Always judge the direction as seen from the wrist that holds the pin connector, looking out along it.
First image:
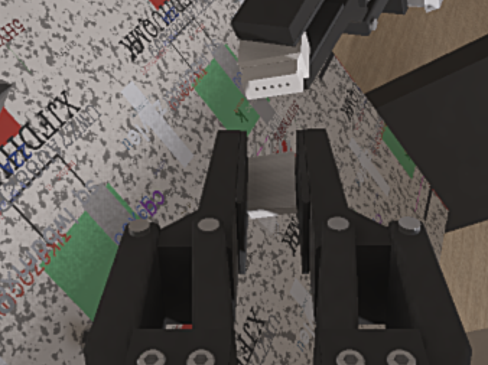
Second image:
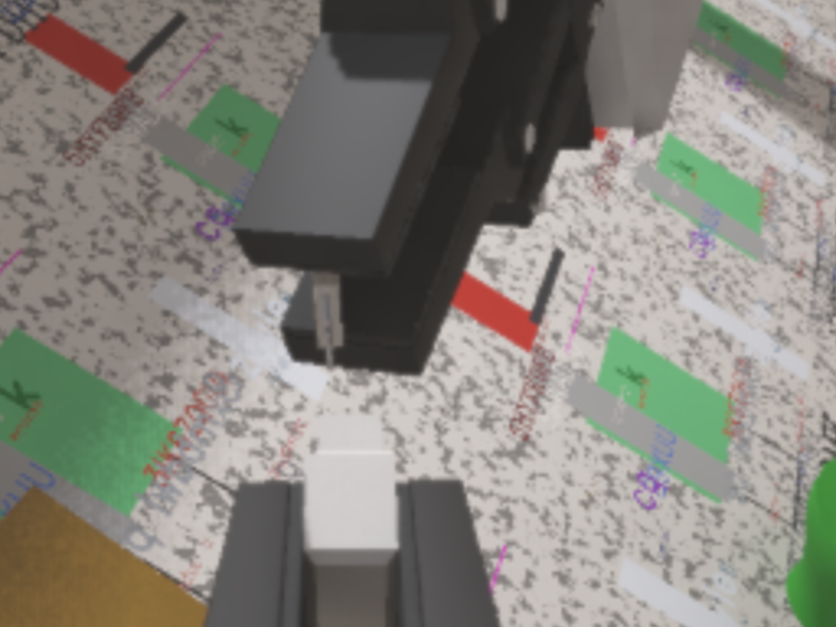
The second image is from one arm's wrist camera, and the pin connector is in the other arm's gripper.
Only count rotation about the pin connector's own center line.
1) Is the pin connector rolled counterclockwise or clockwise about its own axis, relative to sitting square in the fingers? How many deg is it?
Counterclockwise, 12°
